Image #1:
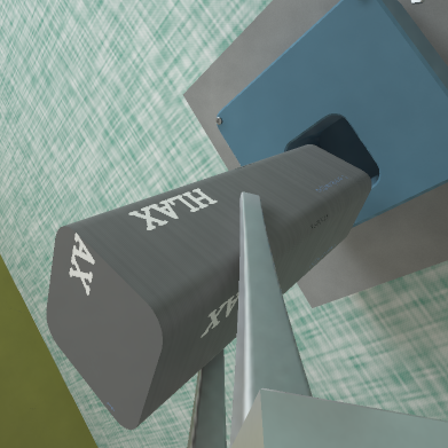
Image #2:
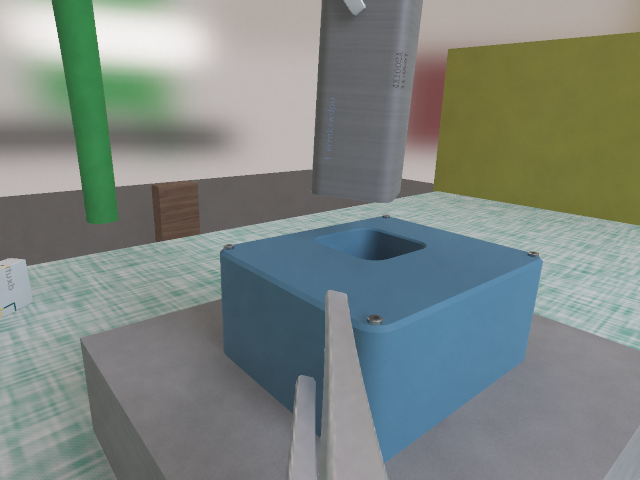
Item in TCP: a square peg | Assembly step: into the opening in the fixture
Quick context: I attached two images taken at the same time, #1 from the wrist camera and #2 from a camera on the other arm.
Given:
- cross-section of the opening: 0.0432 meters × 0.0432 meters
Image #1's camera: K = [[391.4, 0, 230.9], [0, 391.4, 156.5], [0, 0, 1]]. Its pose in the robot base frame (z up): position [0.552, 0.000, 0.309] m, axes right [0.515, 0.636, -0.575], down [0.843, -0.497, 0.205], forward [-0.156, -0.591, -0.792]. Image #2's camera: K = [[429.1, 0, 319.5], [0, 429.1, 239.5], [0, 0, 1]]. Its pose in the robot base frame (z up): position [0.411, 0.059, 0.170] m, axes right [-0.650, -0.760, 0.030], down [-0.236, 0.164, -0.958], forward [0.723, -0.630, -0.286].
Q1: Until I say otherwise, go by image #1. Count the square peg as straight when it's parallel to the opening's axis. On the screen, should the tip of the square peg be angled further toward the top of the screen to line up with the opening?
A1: Yes
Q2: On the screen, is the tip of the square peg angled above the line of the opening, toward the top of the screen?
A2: No
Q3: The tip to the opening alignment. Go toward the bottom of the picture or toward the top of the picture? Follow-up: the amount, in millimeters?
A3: 8.3 mm up
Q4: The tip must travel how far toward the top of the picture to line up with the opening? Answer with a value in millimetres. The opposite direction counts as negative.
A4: 8.3
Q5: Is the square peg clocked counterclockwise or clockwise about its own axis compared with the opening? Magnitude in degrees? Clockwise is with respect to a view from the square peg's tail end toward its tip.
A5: 31° counterclockwise
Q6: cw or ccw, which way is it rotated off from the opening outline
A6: ccw
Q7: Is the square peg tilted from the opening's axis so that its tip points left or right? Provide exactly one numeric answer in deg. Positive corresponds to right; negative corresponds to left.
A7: 2
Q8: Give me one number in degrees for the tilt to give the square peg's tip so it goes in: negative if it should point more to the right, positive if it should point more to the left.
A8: +2°
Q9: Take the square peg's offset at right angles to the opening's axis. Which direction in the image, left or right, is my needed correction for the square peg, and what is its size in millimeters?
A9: Left, 6.9 mm
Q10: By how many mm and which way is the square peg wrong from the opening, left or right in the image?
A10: 6.9 mm right
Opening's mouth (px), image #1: [329, 163]
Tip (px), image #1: [323, 192]
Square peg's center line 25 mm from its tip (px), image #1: [299, 206]
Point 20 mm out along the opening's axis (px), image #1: [314, 172]
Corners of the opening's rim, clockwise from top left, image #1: [280, 150], [338, 108], [385, 178], [320, 213]
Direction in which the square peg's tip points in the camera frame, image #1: [0.60, -0.17, 0.78]
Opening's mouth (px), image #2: [370, 242]
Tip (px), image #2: [357, 191]
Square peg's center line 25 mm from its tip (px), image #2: [361, 140]
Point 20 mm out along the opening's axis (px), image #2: [372, 202]
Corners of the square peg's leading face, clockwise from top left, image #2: [307, 193], [331, 181], [401, 189], [390, 204]
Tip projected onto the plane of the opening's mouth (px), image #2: [354, 237]
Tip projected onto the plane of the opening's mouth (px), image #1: [340, 180]
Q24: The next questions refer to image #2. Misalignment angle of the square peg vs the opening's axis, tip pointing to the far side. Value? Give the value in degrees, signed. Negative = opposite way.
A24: 1
